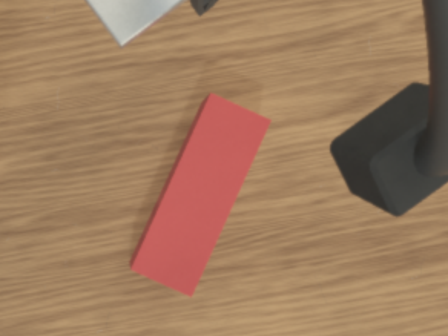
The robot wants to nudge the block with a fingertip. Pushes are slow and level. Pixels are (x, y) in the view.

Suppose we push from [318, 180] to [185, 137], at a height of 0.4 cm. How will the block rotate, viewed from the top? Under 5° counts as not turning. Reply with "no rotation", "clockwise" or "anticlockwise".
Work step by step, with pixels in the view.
In the view, it goes mostly left.
The center of mass is at [197, 194].
The push's line passes above the center of mass.
Pushing left, above the center of mass, turns it counterclockwise.
Answer: anticlockwise
